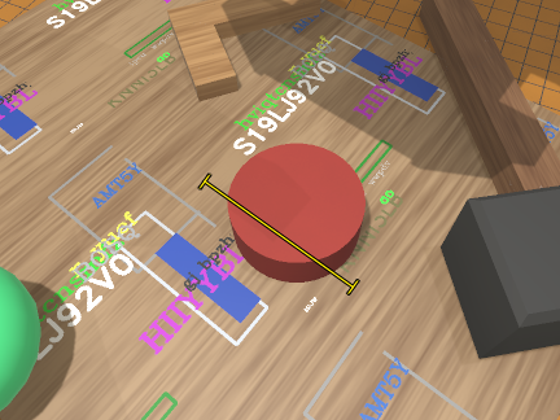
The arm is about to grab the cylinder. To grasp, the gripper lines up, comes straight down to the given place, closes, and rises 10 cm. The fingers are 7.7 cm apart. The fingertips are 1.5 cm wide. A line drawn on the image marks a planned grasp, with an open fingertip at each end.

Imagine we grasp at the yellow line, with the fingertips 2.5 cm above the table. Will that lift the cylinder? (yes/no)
no
